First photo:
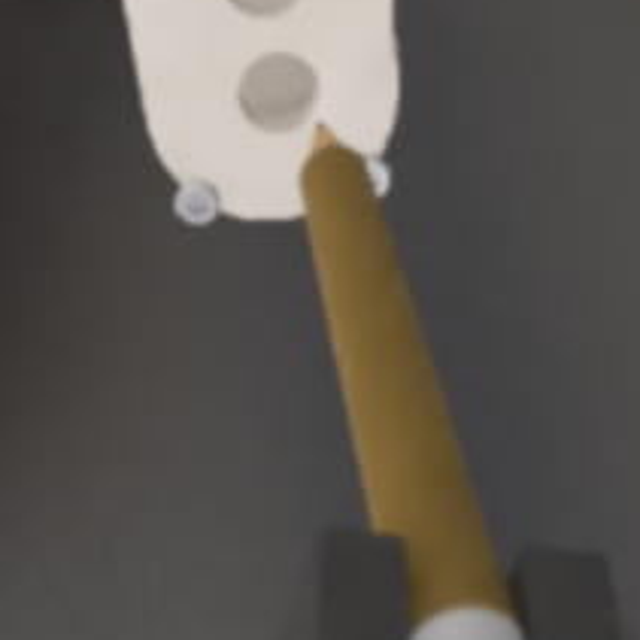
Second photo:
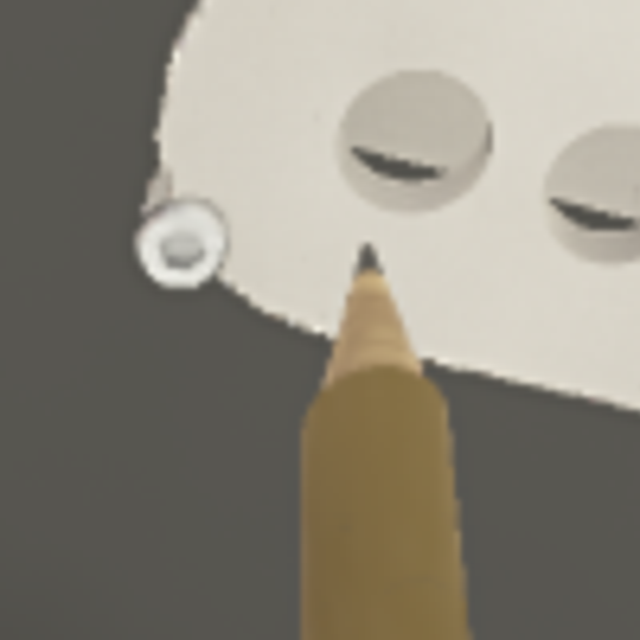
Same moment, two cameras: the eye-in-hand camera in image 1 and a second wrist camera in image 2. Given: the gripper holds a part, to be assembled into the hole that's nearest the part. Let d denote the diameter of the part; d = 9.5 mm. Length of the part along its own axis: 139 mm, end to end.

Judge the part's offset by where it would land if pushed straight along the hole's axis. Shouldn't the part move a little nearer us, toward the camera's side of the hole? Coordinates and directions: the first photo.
Yes

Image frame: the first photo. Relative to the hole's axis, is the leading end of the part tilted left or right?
Left

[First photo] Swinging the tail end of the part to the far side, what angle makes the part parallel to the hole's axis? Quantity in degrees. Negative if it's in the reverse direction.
+5

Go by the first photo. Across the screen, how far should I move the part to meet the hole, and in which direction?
5.2 mm to the left

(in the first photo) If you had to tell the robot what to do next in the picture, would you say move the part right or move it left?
I'd say move it left.
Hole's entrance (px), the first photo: x=279, y=93
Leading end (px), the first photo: x=319, y=123
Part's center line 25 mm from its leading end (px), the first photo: x=336, y=187
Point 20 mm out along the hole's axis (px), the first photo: x=285, y=152
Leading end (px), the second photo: x=366, y=248
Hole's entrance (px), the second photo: x=415, y=142
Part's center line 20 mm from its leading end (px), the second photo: x=374, y=408
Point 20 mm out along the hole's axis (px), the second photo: x=408, y=267
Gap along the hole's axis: 8.4 mm
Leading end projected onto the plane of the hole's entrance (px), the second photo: x=371, y=196
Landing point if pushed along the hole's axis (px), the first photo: x=315, y=100
